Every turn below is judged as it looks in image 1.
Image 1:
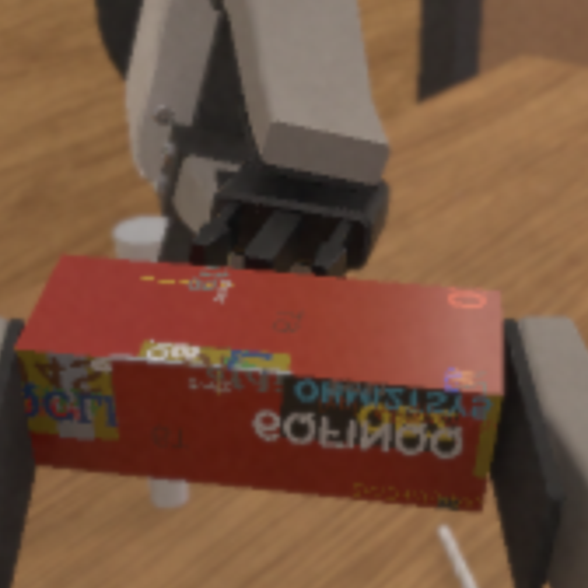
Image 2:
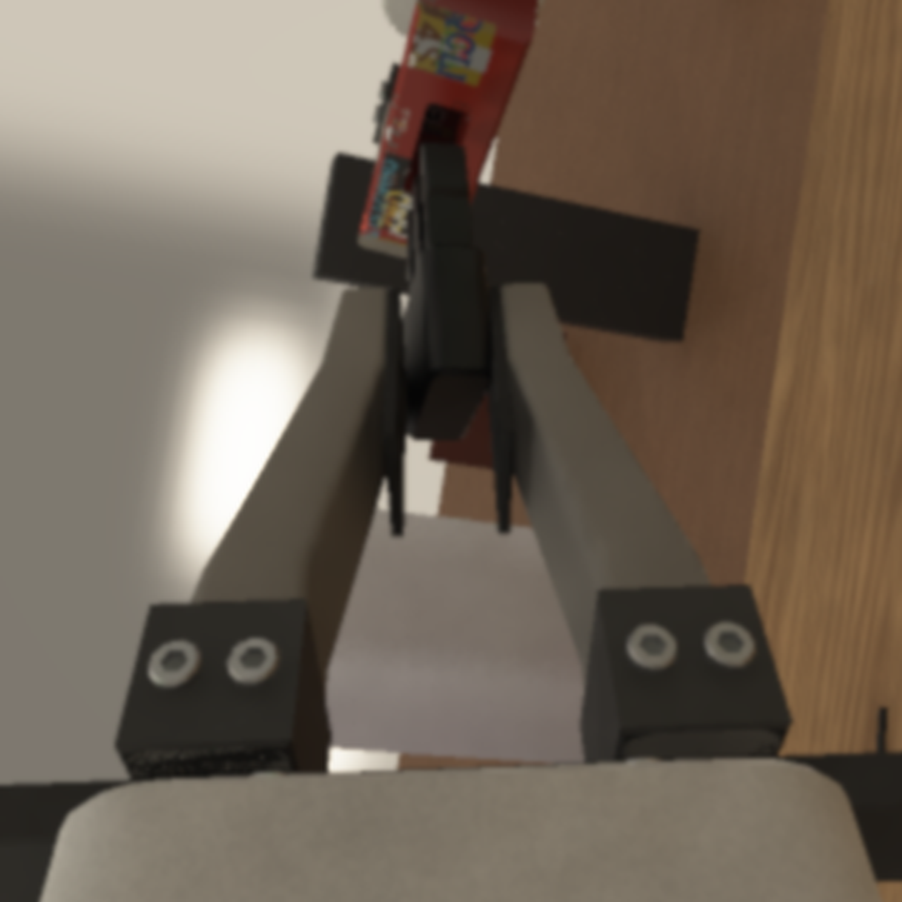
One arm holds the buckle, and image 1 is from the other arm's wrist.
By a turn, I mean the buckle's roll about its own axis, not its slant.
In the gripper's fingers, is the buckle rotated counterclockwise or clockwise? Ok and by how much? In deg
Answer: counterclockwise, 10°
